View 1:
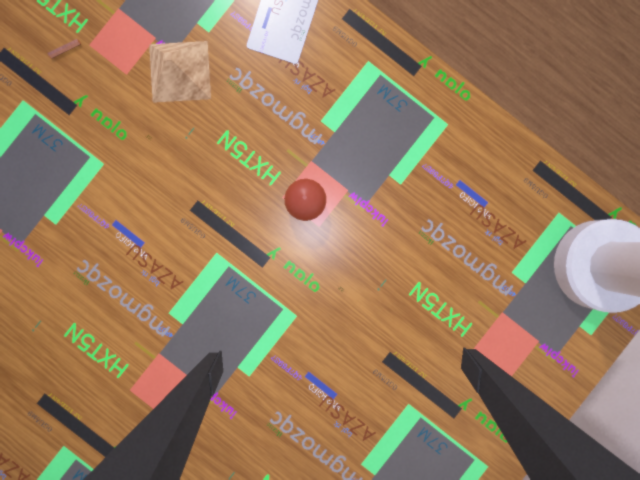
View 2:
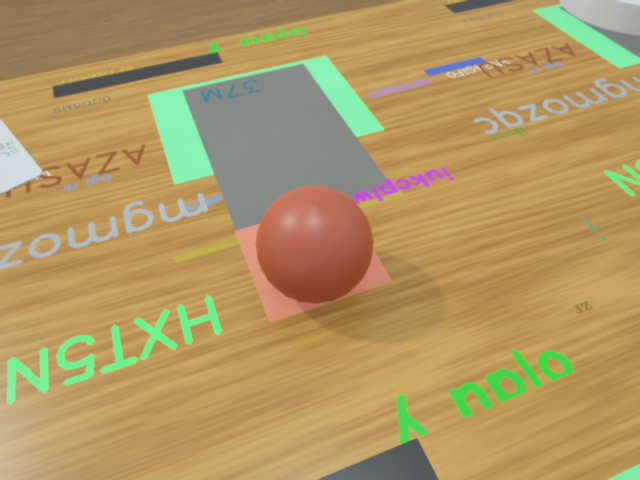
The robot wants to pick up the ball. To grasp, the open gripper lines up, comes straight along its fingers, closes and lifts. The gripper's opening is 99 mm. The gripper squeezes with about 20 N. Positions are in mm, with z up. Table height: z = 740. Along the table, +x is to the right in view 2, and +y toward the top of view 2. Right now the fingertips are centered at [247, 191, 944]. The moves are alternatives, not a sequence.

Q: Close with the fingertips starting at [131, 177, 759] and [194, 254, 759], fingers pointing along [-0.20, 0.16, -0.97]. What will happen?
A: It's held firmly, and lifts cleanly.

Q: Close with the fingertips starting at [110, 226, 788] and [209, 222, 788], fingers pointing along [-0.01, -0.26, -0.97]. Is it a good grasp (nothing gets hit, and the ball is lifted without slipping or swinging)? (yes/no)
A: no

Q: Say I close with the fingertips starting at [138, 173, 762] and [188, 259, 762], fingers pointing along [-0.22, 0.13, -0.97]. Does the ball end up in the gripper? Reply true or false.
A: true
